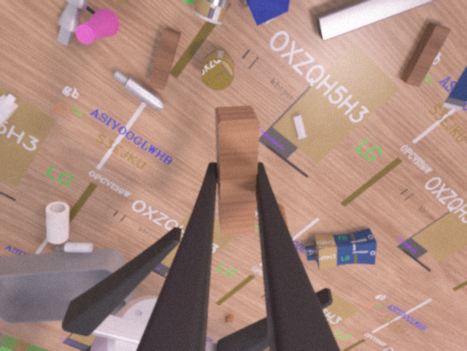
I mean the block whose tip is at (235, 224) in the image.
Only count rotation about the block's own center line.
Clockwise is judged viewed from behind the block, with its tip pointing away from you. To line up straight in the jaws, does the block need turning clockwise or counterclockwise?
Clockwise
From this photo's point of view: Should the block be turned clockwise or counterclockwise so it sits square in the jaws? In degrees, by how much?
Clockwise, 8 deg
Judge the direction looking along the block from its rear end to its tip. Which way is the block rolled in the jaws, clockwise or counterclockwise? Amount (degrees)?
Counterclockwise, 8 deg
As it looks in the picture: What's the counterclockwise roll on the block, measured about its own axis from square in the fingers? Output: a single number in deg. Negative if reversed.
8
